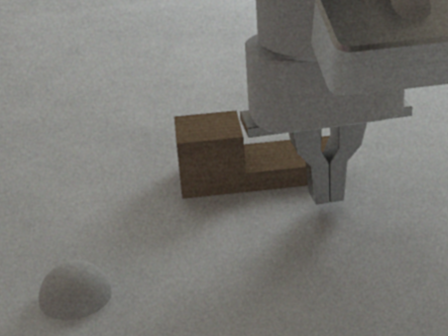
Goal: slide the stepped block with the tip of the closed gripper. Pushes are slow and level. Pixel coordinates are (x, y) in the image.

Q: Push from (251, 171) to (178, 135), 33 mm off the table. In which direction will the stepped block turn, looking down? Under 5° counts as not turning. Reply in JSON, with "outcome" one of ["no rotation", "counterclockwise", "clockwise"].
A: {"outcome": "clockwise"}
